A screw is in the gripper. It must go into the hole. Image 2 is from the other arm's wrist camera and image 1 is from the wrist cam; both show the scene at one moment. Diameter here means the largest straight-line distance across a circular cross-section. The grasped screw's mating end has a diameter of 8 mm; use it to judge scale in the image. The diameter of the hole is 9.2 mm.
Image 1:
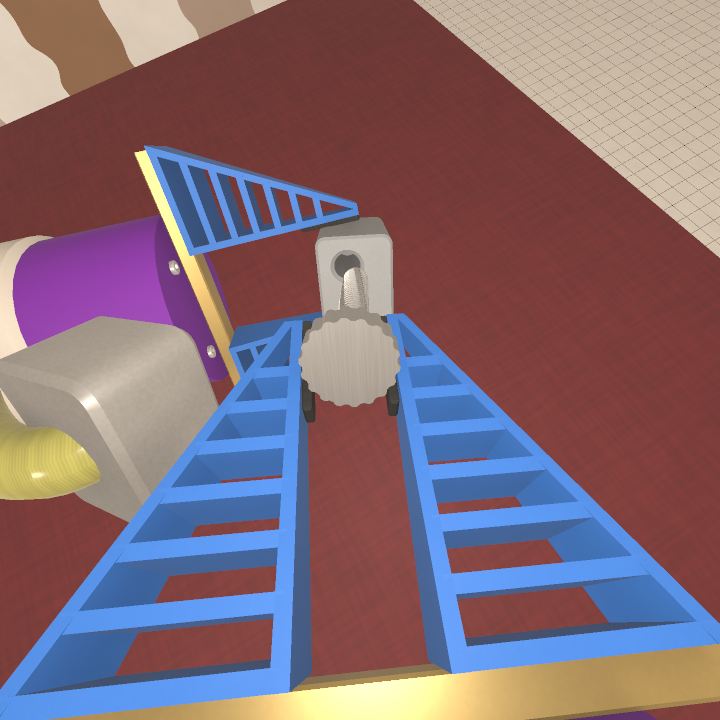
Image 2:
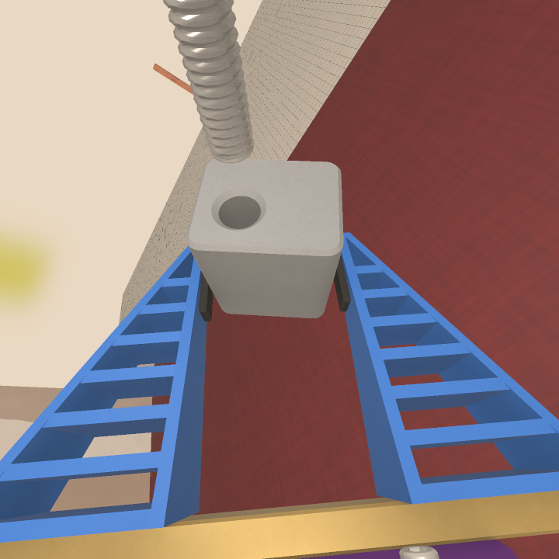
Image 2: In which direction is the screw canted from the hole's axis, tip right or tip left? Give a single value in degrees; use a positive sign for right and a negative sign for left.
1.4

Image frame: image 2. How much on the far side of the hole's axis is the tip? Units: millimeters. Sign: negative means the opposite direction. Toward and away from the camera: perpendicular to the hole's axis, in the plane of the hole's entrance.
2.3

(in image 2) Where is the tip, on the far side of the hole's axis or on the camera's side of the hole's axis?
Far side

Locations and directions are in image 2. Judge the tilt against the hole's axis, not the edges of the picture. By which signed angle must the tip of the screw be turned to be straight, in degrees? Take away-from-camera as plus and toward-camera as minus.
-2.2°

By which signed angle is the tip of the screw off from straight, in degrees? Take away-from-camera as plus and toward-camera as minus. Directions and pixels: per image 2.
+2.2°
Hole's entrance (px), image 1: (347, 266)
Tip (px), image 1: (355, 279)
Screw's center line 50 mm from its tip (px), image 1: (350, 351)
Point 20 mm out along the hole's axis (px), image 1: (347, 285)
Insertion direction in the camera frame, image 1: [-0.04, -0.48, 0.88]
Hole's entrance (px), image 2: (238, 208)
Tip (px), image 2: (232, 148)
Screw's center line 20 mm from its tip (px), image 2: (201, 10)
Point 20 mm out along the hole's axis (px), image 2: (219, 120)
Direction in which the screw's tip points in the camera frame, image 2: [0.03, 0.43, 0.90]
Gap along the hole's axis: 12.9 mm
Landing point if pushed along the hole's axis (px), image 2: (242, 199)
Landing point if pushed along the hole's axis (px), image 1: (354, 267)
